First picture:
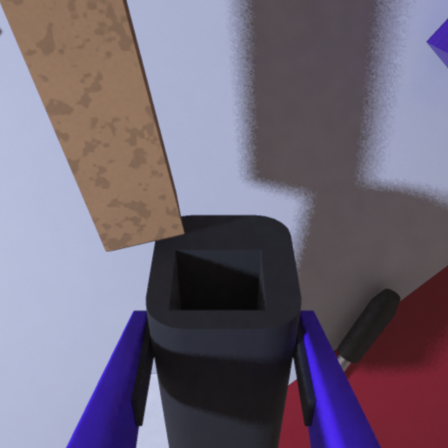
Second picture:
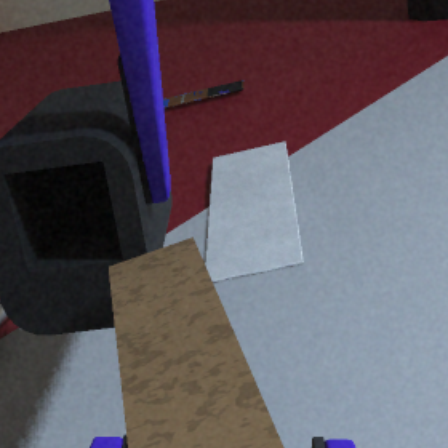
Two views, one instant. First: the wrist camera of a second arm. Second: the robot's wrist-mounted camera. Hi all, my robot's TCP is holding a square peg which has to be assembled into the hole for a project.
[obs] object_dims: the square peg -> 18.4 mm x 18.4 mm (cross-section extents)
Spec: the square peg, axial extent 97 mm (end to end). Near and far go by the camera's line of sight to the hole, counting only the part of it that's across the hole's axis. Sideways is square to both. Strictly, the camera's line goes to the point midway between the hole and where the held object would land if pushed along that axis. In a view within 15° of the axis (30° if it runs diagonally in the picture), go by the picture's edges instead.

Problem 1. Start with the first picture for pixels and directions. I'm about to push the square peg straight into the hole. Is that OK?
No. Swing the square peg's back end 9 deg right, pivoting on its leading end. Turn it 10 deg clockwise, as seen from its back end. Move the square peg 16.0 mm right and 19.0 mm towards the camera. Then guide it straight in.
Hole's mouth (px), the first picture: [218, 278]
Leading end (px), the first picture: [144, 223]
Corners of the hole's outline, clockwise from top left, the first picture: [175, 249], [261, 249], [266, 310], [168, 310]
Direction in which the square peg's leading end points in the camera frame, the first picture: [0.15, 0.68, 0.71]
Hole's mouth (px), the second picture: [64, 218]
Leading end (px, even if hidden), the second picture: [165, 291]
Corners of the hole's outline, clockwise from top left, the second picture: [3, 174], [103, 161], [123, 260], [28, 272]
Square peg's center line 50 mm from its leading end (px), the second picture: [192, 390]
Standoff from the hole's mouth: 2.8 mm
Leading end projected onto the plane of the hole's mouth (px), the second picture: [166, 286]
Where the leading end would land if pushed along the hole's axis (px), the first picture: [145, 232]
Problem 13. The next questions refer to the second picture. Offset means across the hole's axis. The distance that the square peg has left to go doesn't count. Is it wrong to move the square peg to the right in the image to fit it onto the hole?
Yes
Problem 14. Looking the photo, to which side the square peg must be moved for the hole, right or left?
Left
